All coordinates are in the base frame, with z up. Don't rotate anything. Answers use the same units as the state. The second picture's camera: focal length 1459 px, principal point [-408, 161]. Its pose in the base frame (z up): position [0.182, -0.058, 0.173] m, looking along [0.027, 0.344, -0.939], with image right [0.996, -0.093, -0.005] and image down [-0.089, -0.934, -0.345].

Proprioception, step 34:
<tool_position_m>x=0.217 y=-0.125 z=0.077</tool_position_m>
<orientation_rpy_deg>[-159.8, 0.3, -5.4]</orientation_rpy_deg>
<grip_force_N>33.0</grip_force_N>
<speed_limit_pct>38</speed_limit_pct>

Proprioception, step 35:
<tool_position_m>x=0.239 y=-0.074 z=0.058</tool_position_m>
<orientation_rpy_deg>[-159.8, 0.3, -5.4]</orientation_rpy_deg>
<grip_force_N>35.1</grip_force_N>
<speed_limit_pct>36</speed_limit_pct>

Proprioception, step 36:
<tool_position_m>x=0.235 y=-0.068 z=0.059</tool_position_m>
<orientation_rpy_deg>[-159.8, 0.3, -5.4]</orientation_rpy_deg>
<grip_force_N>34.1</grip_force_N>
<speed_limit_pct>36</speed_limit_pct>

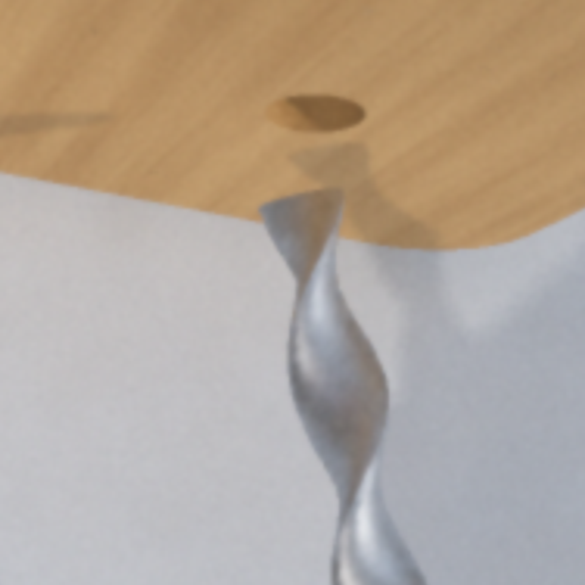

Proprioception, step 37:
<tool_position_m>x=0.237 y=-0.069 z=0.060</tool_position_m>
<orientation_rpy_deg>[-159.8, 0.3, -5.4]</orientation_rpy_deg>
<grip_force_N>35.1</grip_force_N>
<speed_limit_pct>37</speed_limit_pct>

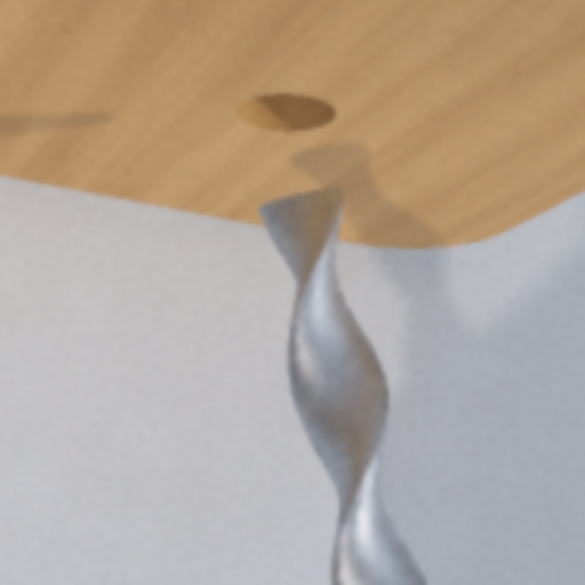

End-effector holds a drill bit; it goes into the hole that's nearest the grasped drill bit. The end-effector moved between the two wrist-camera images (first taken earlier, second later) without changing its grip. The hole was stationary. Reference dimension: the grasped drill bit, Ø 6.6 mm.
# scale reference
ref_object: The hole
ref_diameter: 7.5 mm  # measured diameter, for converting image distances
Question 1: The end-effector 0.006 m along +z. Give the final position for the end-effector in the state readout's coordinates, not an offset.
x=0.237 y=-0.069 z=0.066
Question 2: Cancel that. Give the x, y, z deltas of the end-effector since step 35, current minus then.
x=-0.002 y=0.005 z=0.002
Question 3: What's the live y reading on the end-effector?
-0.069 m
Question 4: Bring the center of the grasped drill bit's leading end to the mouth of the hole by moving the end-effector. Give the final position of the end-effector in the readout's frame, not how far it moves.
x=0.239 y=-0.061 z=0.057
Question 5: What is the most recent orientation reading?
[-159.8, 0.3, -5.4]
